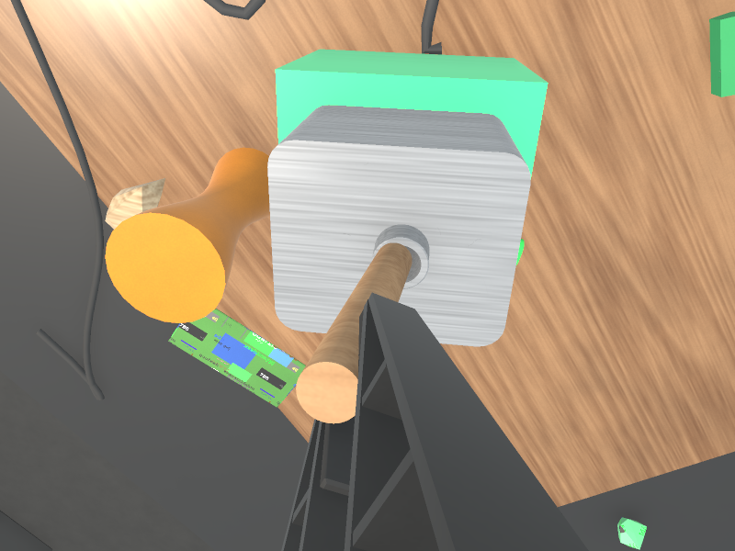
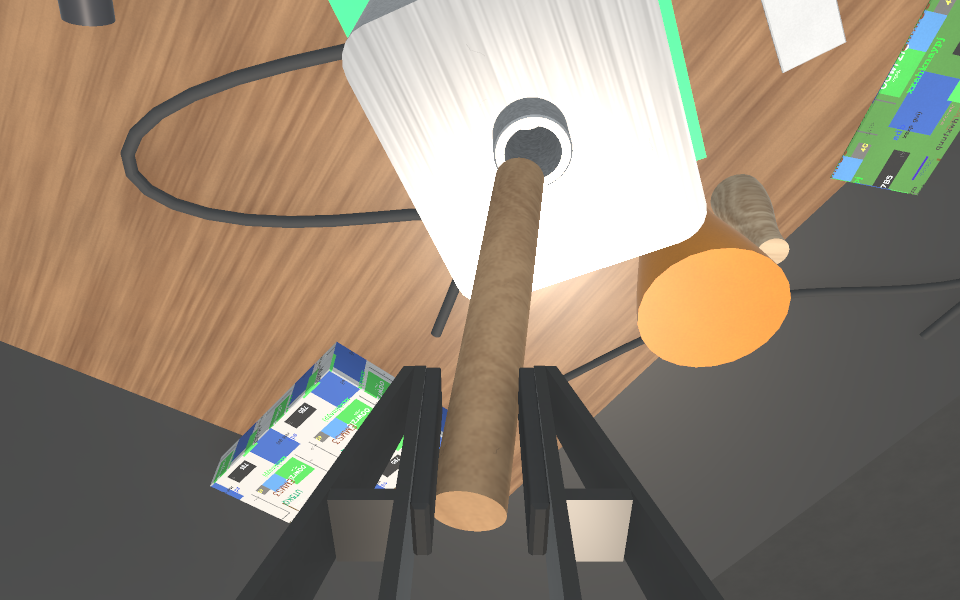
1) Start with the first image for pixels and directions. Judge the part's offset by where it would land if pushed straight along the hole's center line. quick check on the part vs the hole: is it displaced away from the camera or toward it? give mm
toward the camera, 3.9 mm
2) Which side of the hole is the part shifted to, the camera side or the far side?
The camera side, 3.9 mm.
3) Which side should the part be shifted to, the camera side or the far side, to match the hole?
The far side, 3.9 mm.
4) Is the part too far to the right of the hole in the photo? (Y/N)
N
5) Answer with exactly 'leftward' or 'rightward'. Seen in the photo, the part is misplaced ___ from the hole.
leftward
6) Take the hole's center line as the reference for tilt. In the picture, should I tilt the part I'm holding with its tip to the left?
Yes
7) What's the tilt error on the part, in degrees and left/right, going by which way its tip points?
4.9° right
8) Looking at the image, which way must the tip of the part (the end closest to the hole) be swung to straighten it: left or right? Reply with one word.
left
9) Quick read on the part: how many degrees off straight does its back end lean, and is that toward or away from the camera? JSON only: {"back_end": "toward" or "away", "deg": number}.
{"back_end": "toward", "deg": 9.7}
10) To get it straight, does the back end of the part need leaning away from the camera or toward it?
Away from the camera
